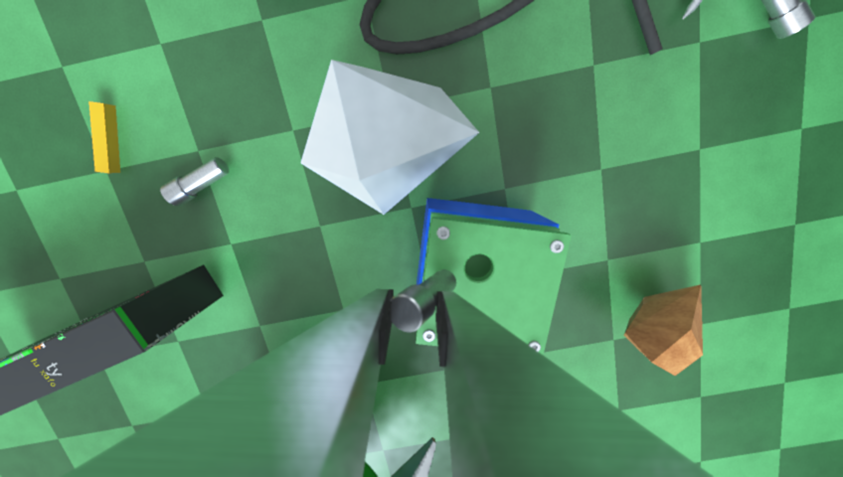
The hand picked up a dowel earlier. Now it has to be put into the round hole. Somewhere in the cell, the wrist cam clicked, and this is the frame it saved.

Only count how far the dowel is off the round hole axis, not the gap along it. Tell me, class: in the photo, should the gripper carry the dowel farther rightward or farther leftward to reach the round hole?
It should carry it farther rightward.
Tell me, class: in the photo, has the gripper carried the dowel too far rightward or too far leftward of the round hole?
It has carried it too far leftward.
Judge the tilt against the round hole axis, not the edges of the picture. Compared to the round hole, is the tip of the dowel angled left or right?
Right.
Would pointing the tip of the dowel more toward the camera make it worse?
No
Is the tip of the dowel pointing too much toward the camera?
No
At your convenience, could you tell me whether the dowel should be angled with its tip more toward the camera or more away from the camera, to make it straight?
Toward
